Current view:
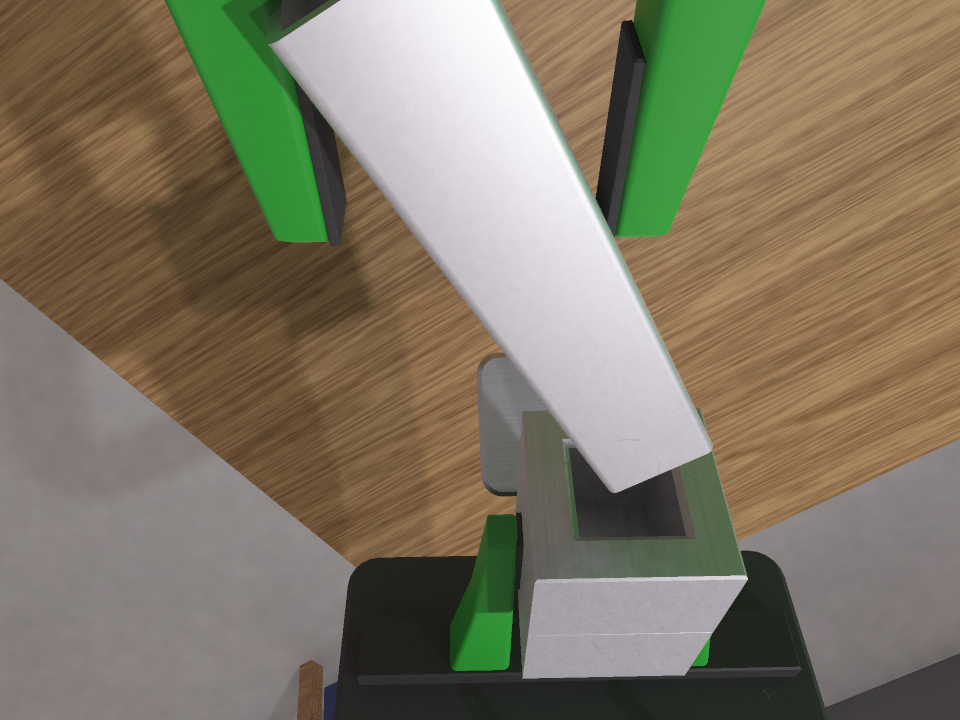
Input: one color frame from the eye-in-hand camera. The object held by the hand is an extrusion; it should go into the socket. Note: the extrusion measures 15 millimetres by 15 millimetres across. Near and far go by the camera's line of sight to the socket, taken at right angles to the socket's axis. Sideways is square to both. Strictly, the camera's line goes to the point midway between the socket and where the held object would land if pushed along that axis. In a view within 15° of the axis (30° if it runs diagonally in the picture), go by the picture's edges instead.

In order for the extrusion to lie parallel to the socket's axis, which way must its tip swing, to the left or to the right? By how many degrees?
Left, 24 degrees

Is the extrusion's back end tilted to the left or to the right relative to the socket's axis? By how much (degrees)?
Left, 24 degrees

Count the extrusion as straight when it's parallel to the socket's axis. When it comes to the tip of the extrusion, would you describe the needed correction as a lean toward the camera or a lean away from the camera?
Toward
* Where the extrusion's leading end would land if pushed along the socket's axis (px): (626, 487)
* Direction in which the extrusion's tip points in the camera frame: [0.45, 0.56, 0.70]

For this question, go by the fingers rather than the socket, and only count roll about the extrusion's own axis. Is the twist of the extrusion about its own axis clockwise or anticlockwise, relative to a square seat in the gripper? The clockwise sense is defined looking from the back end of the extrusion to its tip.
Anticlockwise
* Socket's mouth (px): (625, 486)
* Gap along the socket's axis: 15.6 mm

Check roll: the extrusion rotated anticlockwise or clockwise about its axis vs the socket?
Anticlockwise

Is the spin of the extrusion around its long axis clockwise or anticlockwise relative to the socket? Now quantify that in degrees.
Anticlockwise, 10 degrees
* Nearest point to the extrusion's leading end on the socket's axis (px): (642, 428)
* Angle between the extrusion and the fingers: 27 degrees
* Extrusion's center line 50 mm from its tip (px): (481, 161)
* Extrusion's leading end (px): (643, 429)
